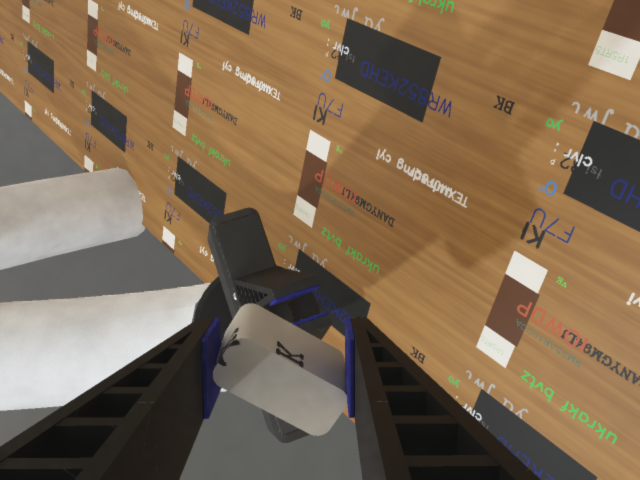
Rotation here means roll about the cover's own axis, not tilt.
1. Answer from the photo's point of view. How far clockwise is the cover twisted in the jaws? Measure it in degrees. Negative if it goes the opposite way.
+32

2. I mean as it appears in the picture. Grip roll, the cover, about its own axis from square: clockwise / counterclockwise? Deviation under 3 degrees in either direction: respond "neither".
clockwise
